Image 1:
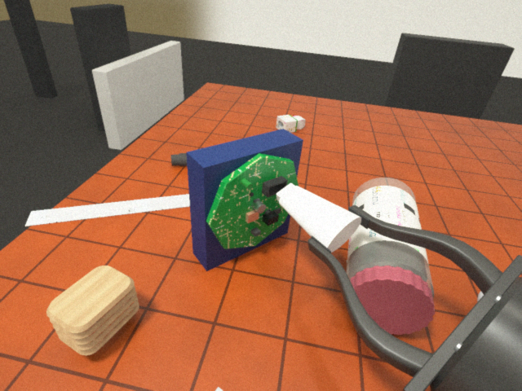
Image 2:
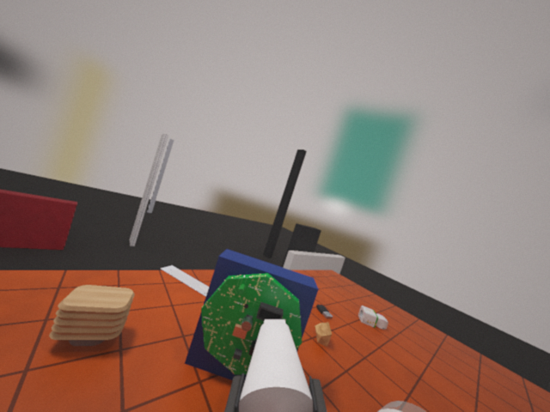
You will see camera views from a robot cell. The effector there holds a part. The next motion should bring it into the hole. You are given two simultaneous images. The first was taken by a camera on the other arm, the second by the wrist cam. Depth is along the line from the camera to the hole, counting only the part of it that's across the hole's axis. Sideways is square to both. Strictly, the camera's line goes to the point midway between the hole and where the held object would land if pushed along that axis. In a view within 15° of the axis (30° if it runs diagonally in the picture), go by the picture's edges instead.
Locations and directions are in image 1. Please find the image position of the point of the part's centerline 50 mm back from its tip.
x=334, y=227
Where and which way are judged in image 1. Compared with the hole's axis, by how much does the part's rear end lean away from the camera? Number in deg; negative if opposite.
3
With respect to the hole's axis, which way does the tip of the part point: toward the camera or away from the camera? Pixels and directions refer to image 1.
Toward
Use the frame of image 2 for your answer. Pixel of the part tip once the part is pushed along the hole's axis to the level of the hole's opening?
x=274, y=322
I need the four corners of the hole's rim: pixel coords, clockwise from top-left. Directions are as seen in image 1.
x=269, y=187, x=286, y=181, x=285, y=189, x=268, y=195
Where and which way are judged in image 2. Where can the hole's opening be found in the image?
x=269, y=316
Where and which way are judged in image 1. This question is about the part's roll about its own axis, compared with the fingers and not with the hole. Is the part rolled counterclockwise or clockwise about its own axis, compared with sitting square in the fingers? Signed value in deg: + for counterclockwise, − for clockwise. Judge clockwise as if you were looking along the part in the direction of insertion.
0
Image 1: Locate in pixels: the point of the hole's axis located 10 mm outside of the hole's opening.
x=286, y=195
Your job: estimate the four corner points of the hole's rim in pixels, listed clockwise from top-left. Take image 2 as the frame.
x=261, y=308, x=281, y=315, x=278, y=323, x=258, y=317
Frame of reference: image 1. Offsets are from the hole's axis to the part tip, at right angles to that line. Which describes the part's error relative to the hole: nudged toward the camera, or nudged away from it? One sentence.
It's nudged away from the camera.
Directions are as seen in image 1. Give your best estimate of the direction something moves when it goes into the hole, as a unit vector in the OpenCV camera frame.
[-0.60, -0.50, 0.63]
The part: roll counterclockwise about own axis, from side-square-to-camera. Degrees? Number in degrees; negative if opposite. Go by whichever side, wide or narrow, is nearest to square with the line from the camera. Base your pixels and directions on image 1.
-30
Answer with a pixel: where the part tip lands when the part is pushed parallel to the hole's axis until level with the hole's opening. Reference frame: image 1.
x=282, y=190
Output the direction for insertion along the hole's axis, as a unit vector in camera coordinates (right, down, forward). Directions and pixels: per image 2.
[0.03, -0.02, 1.00]
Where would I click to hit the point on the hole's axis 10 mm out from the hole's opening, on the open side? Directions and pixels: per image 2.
x=268, y=324
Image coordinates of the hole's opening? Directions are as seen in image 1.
x=277, y=188
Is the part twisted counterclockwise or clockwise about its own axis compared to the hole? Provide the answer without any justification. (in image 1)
Counterclockwise
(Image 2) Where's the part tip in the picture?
x=274, y=323
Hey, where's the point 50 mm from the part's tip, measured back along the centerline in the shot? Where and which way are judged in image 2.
x=275, y=388
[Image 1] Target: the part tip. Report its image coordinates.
x=283, y=191
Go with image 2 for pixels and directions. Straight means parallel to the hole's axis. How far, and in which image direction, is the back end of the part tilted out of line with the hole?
3° to the right
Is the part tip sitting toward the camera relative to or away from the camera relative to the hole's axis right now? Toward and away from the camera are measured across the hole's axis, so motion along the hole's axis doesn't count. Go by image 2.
Away
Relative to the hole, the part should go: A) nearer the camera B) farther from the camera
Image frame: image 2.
A
